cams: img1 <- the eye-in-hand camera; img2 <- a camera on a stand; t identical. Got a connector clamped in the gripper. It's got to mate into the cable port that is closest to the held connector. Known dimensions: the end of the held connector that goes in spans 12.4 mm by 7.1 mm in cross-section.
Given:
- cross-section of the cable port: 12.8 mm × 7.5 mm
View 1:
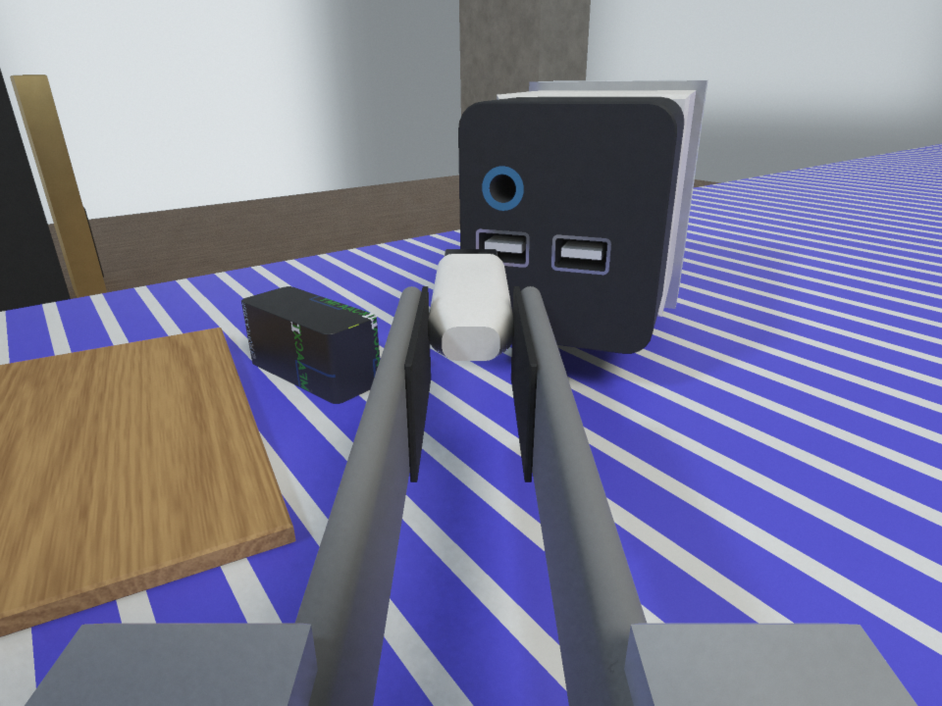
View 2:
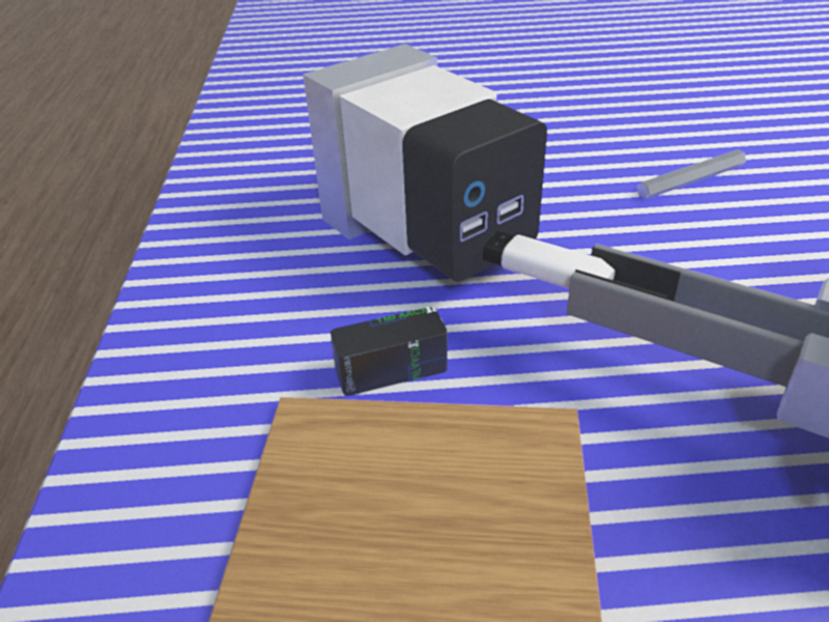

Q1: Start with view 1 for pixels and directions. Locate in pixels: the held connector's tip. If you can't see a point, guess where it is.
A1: (470, 263)
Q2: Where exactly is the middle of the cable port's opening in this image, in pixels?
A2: (502, 248)
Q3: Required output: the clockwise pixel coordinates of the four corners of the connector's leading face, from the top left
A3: (444, 249), (497, 249), (496, 277), (445, 277)
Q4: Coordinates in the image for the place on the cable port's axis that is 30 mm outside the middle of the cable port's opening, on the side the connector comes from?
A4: (459, 282)
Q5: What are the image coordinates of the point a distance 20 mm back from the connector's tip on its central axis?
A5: (470, 289)
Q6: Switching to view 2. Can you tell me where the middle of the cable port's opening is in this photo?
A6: (473, 226)
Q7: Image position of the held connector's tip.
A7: (490, 245)
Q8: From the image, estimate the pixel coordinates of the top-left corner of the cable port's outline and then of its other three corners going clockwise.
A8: (461, 224), (485, 213), (485, 228), (461, 239)
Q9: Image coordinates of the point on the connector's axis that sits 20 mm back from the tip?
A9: (536, 259)
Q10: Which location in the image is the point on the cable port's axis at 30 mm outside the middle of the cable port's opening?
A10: (525, 258)
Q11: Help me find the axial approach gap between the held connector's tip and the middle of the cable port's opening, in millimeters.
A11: 13.7 mm
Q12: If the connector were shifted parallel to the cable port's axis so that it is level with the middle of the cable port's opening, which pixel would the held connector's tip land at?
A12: (467, 230)
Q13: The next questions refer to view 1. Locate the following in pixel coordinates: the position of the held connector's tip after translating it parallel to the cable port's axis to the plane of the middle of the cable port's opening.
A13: (489, 249)
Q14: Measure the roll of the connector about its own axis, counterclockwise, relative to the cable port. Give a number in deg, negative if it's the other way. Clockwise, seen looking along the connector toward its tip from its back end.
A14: -1
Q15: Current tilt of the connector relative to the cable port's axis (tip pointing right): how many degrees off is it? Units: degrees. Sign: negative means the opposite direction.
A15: -21
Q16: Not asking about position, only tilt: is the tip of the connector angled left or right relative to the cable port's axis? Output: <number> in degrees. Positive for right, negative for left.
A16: -21
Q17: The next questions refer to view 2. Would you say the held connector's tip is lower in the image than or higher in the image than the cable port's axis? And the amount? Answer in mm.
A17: Lower, 2.8 mm
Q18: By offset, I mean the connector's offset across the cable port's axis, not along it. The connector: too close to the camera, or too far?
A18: Too close
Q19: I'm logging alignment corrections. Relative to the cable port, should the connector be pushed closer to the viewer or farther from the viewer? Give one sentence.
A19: It should be pushed farther from the viewer.
